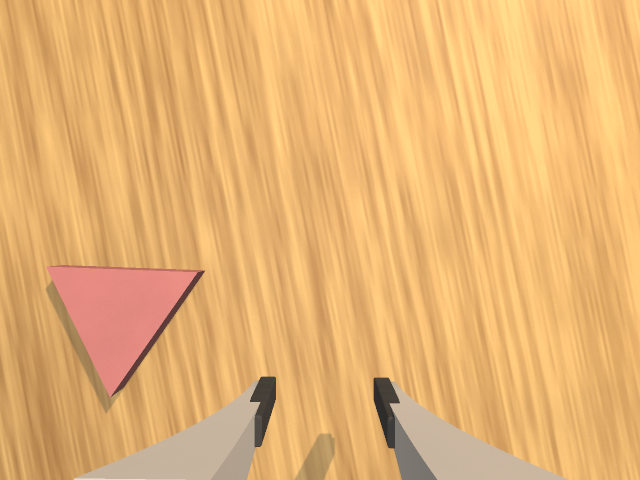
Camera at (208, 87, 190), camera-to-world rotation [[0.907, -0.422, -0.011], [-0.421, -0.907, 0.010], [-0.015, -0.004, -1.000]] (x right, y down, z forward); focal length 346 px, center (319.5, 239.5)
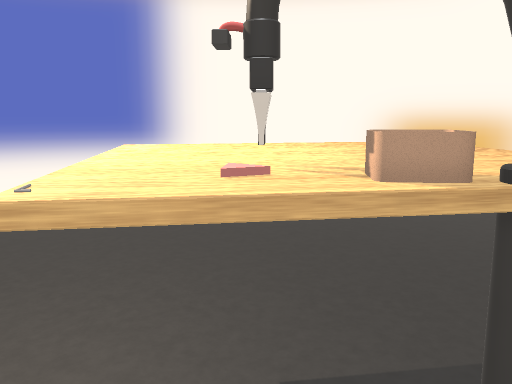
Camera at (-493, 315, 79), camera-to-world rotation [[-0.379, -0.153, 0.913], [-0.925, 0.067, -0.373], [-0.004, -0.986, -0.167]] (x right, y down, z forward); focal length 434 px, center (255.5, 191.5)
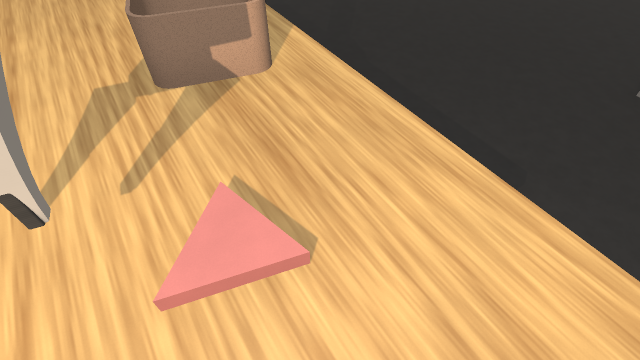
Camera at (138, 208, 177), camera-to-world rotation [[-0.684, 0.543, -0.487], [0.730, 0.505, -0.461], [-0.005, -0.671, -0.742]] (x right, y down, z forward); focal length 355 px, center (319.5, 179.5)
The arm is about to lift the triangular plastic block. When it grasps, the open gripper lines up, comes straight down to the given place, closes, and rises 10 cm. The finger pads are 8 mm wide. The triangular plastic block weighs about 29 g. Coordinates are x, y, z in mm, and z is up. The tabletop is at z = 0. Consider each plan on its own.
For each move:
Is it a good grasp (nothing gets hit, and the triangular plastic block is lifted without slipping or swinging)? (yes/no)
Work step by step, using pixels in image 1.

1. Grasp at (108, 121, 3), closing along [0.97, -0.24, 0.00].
Open fingertips: (93, 269) and (169, 254)
Their height above the table: 3 mm
Way in: a finger hits the triangular plastic block at (81, 267).
Answer: no

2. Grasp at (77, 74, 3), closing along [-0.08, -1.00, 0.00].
Open fingertips: (103, 327) and (131, 402)
Their height above the table: 3 mm
Way in: a finger hits the triangular plastic block at (86, 333).
Answer: no
